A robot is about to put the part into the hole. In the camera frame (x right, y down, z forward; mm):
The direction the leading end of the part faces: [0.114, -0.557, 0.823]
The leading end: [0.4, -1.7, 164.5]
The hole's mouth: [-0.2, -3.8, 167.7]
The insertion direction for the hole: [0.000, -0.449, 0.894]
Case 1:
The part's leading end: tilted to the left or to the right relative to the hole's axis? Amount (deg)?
right, 7°
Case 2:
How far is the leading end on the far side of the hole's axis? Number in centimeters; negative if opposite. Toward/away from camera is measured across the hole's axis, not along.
0.0
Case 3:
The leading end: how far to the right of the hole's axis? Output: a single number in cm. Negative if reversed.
0.1
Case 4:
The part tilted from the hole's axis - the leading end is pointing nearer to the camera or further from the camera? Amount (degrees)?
nearer, 7°
